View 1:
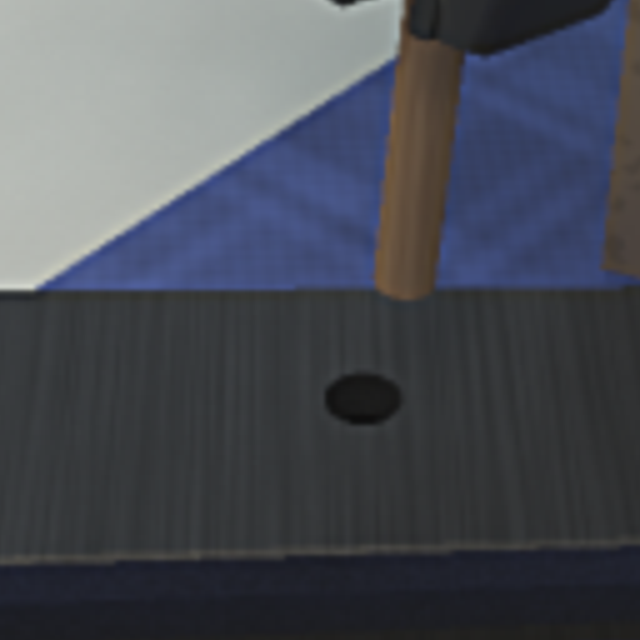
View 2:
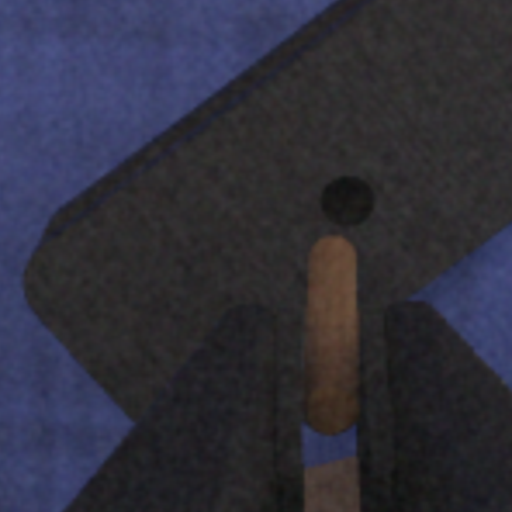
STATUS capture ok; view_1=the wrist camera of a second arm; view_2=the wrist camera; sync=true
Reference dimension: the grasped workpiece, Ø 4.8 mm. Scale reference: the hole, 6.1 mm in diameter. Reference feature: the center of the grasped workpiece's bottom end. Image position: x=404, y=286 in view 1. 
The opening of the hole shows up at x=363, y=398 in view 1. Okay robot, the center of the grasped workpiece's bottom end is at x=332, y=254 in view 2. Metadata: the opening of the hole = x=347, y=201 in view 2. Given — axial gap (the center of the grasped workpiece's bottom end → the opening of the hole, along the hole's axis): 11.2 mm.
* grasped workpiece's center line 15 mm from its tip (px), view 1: x=422, y=125
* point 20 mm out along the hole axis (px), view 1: x=369, y=197
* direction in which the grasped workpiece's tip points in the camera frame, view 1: [-0.18, 0.81, 0.56]
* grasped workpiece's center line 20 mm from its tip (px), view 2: x=331, y=343
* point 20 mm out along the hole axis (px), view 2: x=356, y=267
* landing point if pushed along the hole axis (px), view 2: x=329, y=218
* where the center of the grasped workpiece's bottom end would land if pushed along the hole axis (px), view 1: x=399, y=394

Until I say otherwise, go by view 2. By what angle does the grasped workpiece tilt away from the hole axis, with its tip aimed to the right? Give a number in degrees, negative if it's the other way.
2.3

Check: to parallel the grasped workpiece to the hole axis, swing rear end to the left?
no

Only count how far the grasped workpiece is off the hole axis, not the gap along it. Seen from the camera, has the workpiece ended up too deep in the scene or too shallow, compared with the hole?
Too deep

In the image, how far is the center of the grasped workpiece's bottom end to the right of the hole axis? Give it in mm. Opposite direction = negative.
-2.2

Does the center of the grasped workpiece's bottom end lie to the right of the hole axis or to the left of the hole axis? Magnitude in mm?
2.2 mm left

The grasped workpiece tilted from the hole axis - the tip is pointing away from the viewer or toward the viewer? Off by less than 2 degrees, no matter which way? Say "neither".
toward

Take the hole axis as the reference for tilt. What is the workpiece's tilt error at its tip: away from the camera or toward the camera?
The tip is off by 2.7° toward the camera.

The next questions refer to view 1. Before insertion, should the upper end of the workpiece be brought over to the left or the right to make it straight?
left

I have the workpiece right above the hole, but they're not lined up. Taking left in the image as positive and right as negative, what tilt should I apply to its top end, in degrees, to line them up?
3.3°
